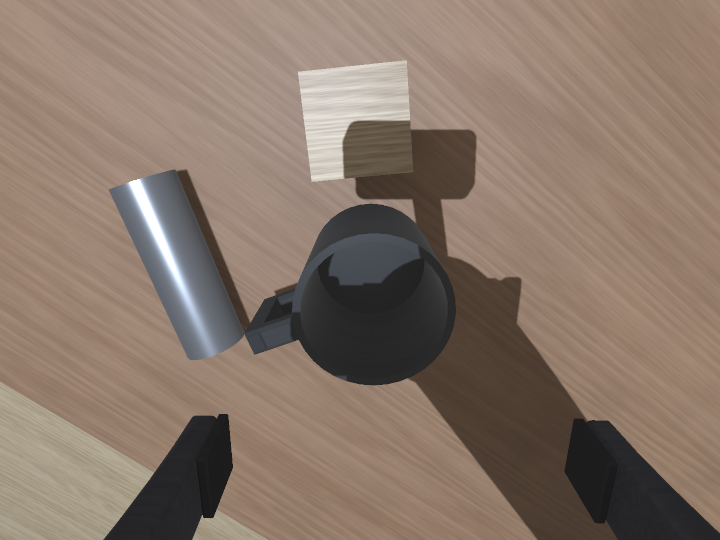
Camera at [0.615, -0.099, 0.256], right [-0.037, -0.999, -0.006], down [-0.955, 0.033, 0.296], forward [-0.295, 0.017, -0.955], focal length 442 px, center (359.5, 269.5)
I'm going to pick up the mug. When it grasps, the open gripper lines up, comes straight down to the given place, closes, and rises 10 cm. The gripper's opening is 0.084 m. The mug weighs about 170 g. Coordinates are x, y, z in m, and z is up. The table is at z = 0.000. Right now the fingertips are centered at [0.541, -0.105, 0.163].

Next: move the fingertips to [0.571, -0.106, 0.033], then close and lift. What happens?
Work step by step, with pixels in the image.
Open fingertips: [297, 221] and [461, 222]
Their height above the table: 0.033 m
Way in: clear.
The fingers overlap it by 0.046 m from their tips.
They meet a corner or a slope.
That's too steep for friction to hold.
Answer: It slips out as the fingers close.
